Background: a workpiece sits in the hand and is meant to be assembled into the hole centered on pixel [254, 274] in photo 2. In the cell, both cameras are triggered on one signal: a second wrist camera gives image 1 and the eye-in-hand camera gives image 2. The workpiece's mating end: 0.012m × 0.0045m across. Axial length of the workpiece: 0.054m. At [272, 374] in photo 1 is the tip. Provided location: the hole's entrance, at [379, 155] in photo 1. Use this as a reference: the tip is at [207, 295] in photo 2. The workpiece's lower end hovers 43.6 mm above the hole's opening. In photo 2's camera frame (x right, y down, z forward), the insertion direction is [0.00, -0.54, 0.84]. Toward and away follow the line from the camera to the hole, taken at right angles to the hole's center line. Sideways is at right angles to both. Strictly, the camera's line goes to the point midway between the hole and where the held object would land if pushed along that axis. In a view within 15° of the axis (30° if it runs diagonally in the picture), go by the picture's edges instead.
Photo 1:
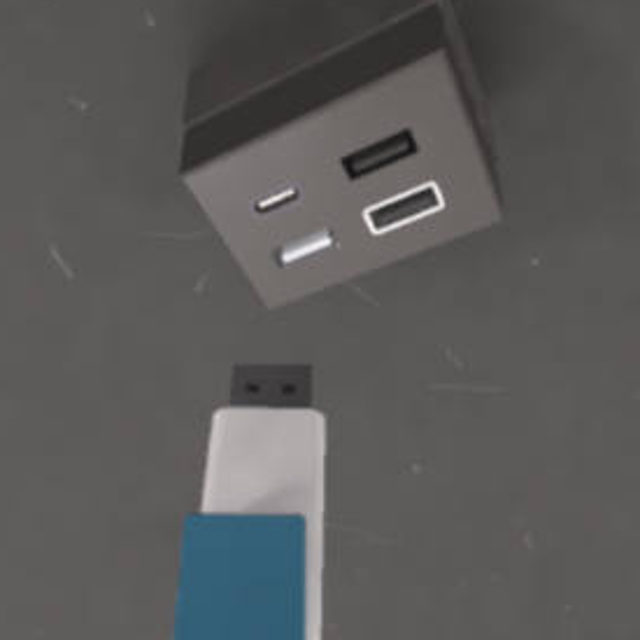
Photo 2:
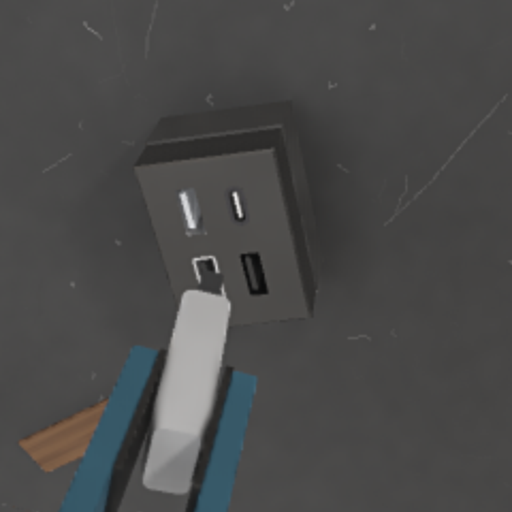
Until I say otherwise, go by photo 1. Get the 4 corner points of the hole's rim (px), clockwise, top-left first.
[339, 159], [409, 127], [419, 151], [350, 181]

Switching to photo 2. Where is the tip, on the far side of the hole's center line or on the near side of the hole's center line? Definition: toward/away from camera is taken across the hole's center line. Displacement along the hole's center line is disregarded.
near side

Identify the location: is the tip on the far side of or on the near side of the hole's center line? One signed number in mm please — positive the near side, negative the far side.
16.9

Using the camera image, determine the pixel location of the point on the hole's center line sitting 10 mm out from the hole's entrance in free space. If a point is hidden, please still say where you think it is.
[249, 293]

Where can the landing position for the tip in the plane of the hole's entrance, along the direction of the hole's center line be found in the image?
[238, 207]

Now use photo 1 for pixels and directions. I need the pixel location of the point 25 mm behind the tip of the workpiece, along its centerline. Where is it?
[264, 497]

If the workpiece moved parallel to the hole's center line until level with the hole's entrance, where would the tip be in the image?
[278, 199]

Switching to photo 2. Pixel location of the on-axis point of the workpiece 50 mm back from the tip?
[174, 447]

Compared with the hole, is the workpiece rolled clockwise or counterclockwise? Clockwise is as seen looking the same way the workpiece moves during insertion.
clockwise

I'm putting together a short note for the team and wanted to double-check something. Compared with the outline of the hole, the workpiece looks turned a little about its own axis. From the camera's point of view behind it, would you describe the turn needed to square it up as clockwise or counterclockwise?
Counterclockwise

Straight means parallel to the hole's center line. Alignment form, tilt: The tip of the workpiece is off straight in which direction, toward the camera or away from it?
The tip is off straight by 2° away from the camera.

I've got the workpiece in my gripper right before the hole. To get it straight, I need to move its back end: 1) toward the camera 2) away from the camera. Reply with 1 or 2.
2

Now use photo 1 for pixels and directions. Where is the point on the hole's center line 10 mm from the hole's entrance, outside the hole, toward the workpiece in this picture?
[381, 191]

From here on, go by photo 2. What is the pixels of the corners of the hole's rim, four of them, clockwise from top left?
[239, 254], [258, 251], [269, 294], [250, 296]

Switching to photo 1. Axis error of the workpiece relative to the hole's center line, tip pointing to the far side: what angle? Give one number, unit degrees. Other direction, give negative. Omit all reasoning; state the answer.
4
